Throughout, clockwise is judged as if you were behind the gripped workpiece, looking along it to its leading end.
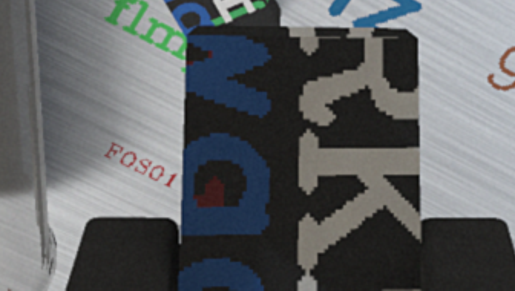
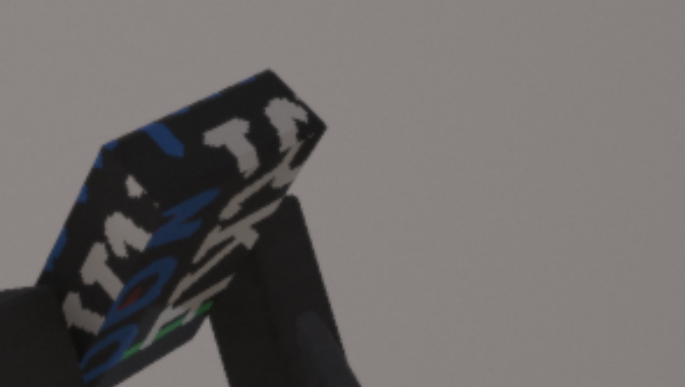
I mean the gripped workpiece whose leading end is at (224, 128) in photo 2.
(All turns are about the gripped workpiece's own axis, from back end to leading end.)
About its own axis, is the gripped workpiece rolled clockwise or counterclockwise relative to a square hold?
Clockwise
